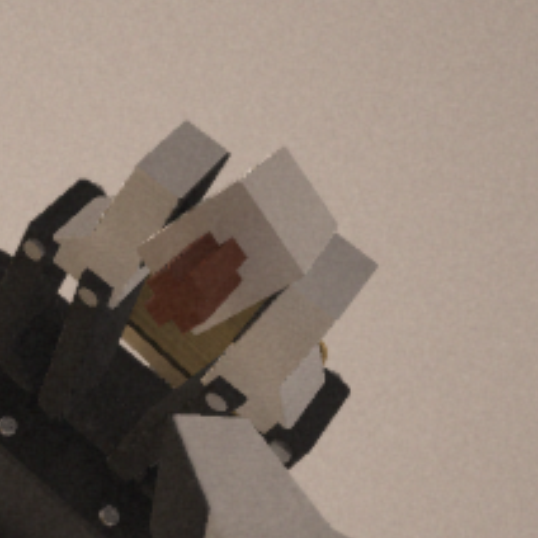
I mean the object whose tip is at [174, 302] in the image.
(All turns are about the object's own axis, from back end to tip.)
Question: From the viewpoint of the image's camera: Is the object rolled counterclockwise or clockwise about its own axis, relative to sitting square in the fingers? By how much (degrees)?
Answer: clockwise, 18.9 degrees
